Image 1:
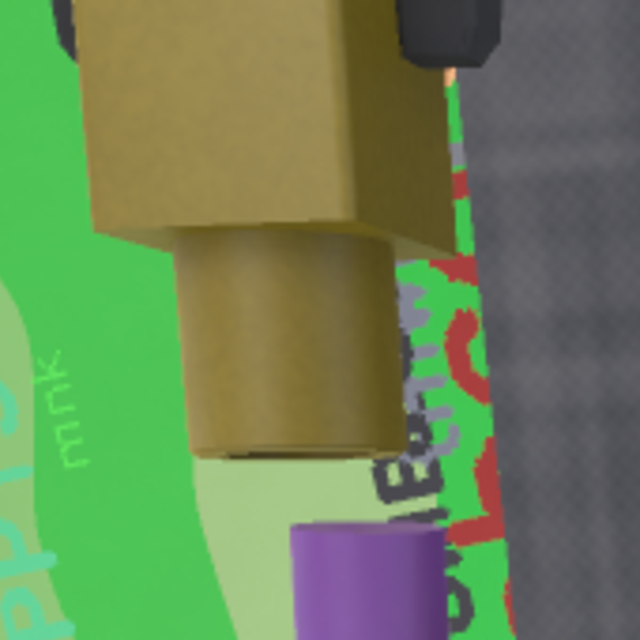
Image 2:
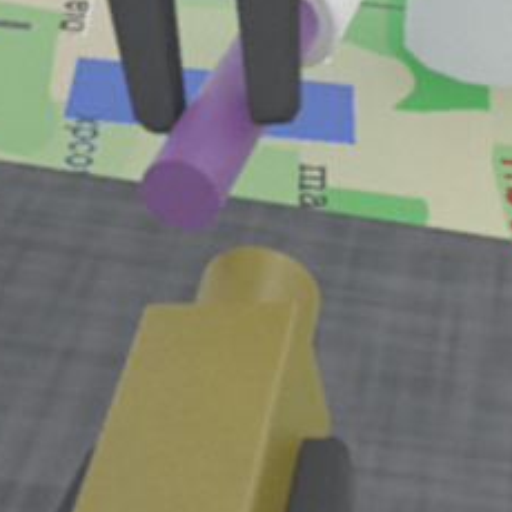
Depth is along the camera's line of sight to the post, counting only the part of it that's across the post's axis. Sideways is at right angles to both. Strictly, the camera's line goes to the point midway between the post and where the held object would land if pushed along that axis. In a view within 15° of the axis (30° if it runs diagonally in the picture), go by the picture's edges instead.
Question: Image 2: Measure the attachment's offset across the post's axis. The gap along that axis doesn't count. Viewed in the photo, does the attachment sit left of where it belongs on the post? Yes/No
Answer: No

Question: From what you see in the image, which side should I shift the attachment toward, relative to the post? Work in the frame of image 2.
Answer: The left

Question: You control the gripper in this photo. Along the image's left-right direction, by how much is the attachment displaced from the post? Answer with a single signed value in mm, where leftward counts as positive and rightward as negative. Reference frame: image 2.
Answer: -12.0 mm

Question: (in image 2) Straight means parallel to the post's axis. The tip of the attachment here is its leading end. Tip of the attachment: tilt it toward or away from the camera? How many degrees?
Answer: Away, 3°

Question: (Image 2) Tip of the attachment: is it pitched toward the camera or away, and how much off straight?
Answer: Toward, 3°

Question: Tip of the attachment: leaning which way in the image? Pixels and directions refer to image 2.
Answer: Left

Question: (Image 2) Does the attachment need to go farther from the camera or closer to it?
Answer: Closer to the camera, by 3.6 mm.

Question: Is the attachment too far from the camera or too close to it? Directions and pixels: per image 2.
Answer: Too far from the camera, by 3.6 mm.
